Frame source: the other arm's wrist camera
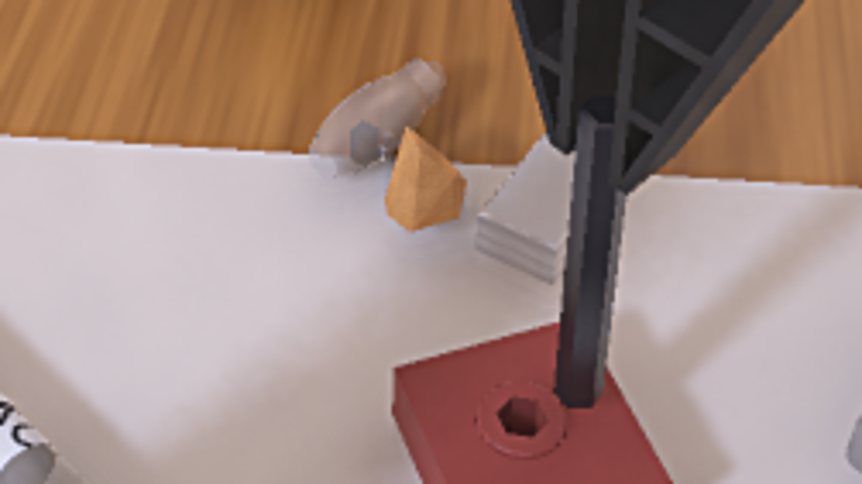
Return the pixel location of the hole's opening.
(522, 416)
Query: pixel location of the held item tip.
(577, 394)
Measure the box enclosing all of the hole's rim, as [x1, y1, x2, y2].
[497, 396, 547, 437]
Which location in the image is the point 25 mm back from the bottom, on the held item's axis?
(589, 280)
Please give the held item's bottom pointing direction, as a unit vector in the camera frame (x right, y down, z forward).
[0.00, 0.75, 0.66]
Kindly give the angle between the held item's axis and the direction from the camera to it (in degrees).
41
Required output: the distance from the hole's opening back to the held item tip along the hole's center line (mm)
2.0
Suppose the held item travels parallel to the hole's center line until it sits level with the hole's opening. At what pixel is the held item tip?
(576, 402)
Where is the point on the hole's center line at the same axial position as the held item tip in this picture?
(523, 409)
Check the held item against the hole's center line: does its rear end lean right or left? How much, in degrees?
2 degrees left
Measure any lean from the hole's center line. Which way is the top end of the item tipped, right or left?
It's tipped left.
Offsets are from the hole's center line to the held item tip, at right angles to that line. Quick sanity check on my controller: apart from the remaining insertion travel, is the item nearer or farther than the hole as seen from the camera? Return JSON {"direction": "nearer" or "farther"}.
{"direction": "farther"}
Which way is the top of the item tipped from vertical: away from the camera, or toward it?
away
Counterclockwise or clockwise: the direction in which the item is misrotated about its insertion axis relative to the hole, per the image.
counterclockwise
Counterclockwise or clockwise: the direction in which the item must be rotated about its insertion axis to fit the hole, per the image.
clockwise
